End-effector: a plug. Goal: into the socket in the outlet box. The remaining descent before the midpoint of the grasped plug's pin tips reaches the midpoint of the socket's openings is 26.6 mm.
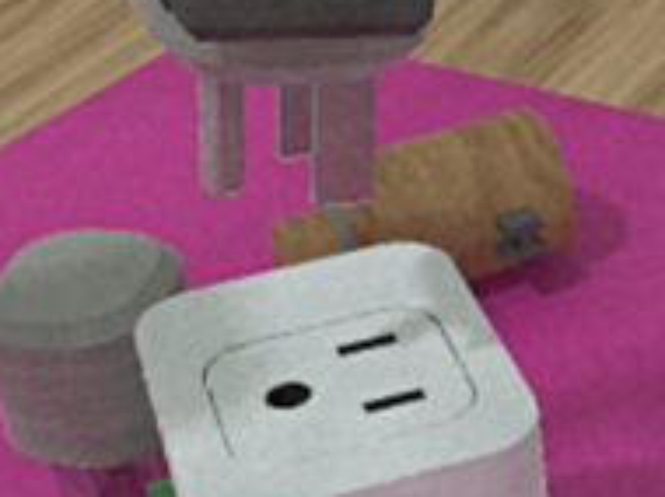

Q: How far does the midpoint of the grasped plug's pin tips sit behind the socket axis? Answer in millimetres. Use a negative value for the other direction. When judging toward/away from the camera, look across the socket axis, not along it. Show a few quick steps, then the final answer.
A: Lower end at (276, 183), socket at (337, 383)
Gap along the axis ≈ 26.6 mm
Pushed straight in, it lands at (316, 387)
Its miss has a component of 1.0 px toward the viewer
Scale that way ≈ 4.82 px/mm
Offset = 1.0 / 4.82 = 0.2 mm
Answer: -0.2
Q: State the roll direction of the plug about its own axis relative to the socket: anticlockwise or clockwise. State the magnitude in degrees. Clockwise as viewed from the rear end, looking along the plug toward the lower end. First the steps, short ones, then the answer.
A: Across its lower end, its midline runs from (201, 190) to (350, 177)
Matched to the socket, that would run from (199, 188) to (351, 179)
So it's rolled about 5° anticlockwise
Answer: Anticlockwise, 5°
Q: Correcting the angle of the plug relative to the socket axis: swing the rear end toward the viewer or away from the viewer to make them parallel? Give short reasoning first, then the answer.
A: If it were straight, the plug would be seen about 62° from end-on
It's seen about 66° from end-on
Its rear end leans 66 - 62 = 4° away from the viewer, so its lower end points toward the viewer
Answer: Toward
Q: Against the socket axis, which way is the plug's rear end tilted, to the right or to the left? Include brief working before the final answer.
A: Lower end at (276, 183)
10 mm back along its center line: (277, 94)
If it were straight, that would be at (260, 98)
The difference has a component of 17.5 px to the right
At about 9.71 px/mm, that's 17.5 / 9.71 = 1.8 mm
Its rear end leans asin(1.8 / 10) = 10° that way, so its lower end points to the left
Answer: Right
